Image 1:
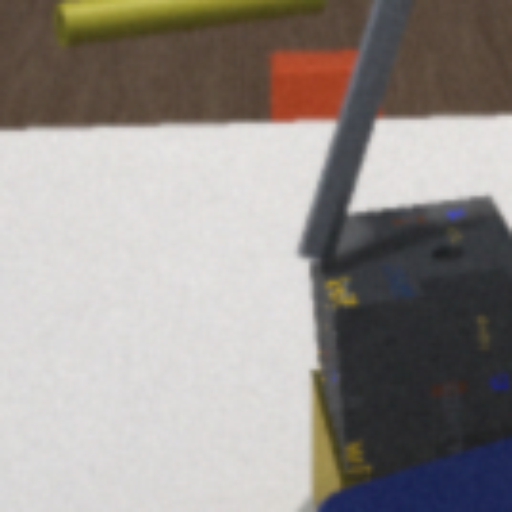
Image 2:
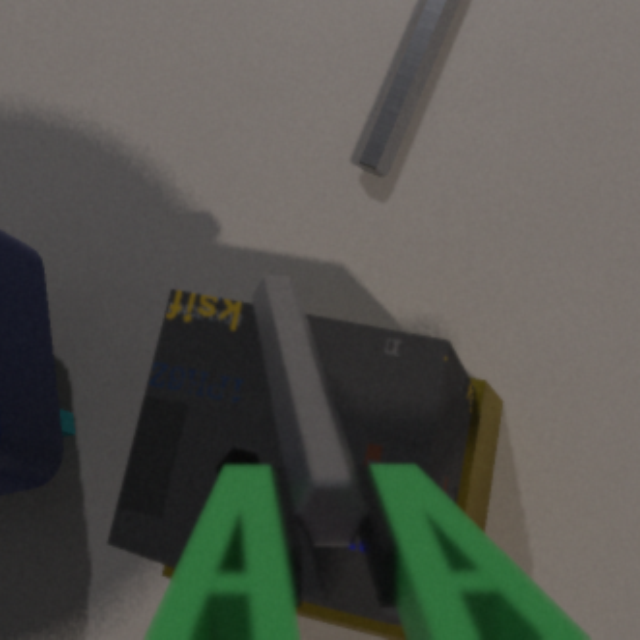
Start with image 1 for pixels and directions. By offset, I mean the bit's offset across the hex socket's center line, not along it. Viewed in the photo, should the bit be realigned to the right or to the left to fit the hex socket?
Right

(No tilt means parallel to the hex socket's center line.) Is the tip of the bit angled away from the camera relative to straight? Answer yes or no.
no

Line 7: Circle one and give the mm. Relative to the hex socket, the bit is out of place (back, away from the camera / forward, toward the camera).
Forward, toward the camera, 3.0 mm

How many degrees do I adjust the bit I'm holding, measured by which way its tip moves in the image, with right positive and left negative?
22°
